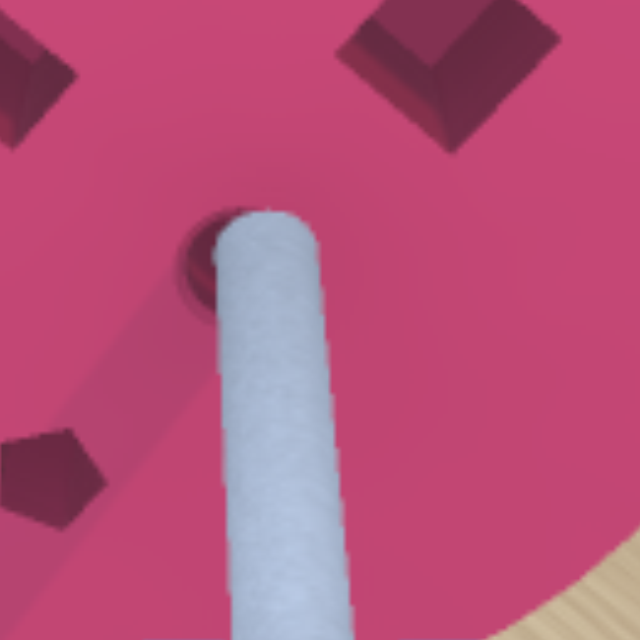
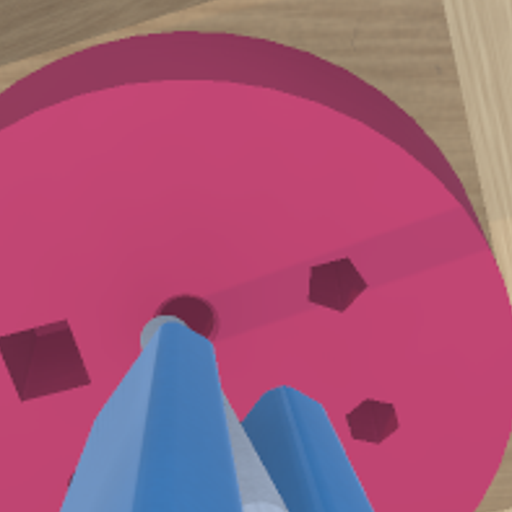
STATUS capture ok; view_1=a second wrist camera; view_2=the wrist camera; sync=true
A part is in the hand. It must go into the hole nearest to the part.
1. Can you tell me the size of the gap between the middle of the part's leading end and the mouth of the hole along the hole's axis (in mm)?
2.1 mm
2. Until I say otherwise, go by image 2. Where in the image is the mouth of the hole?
(186, 323)
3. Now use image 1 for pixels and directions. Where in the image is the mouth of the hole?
(240, 271)
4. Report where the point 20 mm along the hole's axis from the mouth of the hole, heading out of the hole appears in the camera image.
(242, 425)
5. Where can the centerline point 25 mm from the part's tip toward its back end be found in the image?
(289, 586)
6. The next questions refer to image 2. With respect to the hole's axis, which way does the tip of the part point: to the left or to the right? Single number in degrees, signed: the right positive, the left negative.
-7
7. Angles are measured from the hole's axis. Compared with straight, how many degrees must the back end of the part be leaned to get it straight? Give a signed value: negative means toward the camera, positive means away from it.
+15°
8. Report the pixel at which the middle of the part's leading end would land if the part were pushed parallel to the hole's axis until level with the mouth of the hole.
(166, 331)
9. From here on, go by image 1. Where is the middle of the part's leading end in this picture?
(266, 251)
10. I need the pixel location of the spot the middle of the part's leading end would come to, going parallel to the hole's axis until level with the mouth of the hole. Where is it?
(265, 237)
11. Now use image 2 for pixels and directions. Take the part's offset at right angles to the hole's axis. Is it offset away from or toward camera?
Away
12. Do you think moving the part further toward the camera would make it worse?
No
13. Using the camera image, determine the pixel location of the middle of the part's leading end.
(165, 340)
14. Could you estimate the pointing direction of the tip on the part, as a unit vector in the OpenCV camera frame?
[-0.07, -0.27, 0.96]
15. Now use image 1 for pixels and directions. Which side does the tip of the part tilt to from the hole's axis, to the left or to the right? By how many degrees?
Left, 1°
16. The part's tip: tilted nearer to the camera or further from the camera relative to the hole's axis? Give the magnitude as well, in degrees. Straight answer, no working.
Nearer, 17°
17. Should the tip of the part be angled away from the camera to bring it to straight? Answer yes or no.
yes
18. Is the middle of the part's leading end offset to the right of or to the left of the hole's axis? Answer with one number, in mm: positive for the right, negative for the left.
1.4
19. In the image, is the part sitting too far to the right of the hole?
Yes
